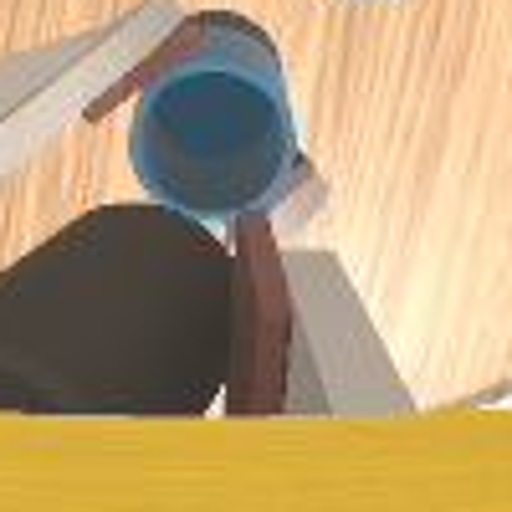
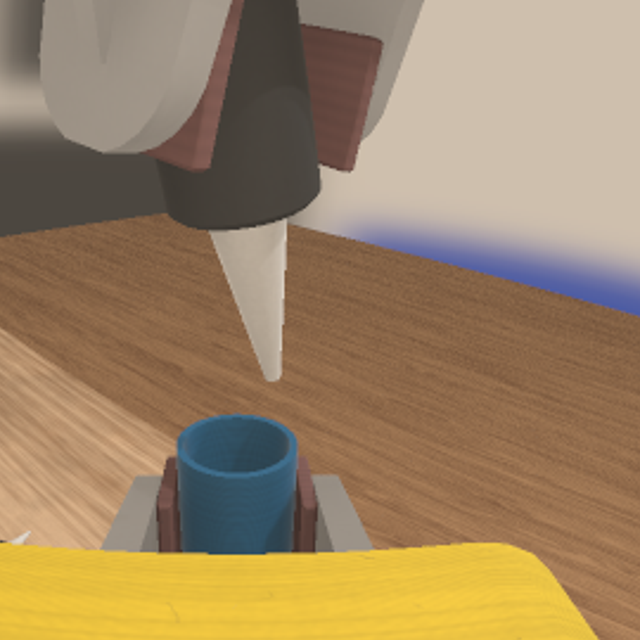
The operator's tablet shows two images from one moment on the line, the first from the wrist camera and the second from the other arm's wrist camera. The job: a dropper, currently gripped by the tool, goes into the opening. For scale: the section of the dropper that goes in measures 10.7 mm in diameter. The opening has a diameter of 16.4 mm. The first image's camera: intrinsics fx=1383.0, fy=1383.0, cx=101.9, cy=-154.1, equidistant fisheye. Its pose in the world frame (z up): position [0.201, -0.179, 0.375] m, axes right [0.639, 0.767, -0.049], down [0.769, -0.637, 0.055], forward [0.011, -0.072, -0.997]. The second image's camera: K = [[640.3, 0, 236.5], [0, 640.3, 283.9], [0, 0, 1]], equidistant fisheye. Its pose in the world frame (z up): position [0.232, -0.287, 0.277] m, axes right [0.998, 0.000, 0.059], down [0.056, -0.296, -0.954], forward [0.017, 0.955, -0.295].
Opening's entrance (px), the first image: [212, 143]
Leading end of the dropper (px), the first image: [215, 228]
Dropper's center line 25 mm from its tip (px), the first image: [146, 301]
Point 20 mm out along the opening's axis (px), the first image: [209, 189]
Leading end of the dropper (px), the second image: [272, 377]
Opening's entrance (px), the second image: [237, 443]
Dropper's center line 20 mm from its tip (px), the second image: [251, 247]
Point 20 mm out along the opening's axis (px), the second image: [237, 322]
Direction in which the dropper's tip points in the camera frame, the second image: [0.16, 0.88, 0.45]
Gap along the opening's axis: 13.0 mm
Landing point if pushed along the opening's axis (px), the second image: [270, 455]
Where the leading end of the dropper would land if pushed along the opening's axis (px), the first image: [216, 195]
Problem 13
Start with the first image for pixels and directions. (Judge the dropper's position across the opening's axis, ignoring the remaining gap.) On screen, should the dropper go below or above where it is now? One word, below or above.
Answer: above
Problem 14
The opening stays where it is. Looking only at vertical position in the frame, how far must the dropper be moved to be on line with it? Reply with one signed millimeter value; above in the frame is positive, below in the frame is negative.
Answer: +6.1 mm
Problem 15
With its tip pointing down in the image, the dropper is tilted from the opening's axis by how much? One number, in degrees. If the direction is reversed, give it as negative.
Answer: 1
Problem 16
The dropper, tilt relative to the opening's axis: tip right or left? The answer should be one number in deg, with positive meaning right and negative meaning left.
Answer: 13
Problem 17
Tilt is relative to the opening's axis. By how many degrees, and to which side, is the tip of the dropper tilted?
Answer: 13° to the right
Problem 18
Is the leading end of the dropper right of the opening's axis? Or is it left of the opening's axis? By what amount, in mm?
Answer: 0.5 mm right
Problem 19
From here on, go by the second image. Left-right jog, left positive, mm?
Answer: 5.1 mm
